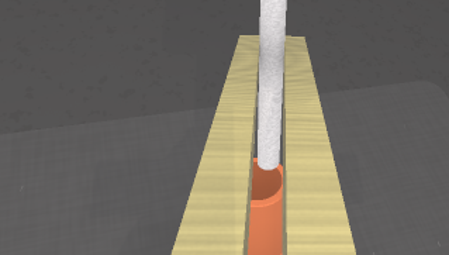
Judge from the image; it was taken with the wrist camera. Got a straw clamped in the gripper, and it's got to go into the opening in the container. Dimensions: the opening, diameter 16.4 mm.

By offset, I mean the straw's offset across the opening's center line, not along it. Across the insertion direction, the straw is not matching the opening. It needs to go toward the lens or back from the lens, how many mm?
Back from the lens, 2.3 mm.
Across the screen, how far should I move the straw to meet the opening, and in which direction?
3.2 mm to the left
